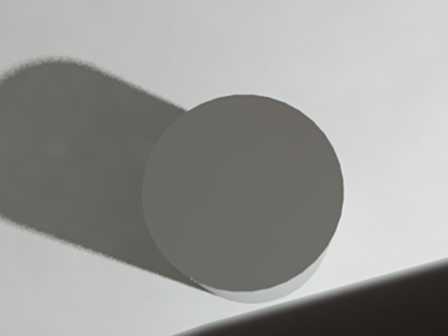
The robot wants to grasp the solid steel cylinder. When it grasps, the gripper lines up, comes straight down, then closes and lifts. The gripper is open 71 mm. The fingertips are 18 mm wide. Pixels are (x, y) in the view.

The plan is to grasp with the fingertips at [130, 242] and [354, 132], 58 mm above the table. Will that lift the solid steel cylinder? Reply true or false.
true
